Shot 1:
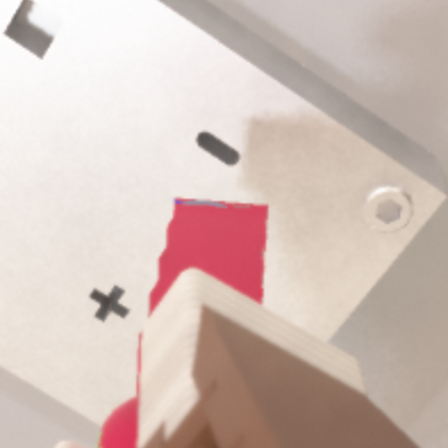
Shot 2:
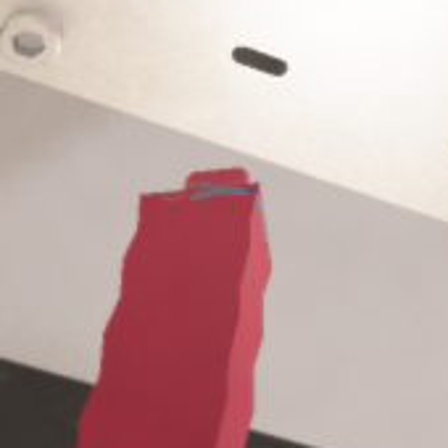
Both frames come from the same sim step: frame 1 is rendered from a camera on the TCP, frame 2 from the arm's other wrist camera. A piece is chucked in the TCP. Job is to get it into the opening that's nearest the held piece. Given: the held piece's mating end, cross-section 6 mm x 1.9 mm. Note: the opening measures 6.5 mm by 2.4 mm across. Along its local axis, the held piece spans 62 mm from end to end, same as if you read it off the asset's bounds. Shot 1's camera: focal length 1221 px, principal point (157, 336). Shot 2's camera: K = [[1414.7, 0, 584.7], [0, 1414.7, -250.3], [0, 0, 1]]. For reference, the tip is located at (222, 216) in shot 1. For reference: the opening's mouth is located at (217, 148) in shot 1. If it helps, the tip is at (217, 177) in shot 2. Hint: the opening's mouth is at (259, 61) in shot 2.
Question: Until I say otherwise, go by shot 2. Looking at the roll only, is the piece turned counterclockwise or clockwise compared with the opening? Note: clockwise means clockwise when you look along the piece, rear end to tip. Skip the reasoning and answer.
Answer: Counterclockwise

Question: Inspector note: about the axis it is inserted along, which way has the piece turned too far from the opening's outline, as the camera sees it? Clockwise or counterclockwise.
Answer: counterclockwise

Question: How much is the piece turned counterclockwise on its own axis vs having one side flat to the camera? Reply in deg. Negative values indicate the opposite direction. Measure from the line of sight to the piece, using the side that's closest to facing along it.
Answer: 16

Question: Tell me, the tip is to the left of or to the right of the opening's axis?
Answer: Left

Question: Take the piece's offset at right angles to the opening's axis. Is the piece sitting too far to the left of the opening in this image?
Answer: Yes
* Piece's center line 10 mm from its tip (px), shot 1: (217, 251)
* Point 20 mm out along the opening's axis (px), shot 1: (207, 204)
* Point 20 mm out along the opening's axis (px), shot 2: (240, 180)
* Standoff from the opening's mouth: 20.6 mm
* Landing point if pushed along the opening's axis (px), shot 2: (241, 54)
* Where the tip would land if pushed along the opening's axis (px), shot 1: (231, 157)

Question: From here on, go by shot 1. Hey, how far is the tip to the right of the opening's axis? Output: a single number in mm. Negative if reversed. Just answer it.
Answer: 2.0
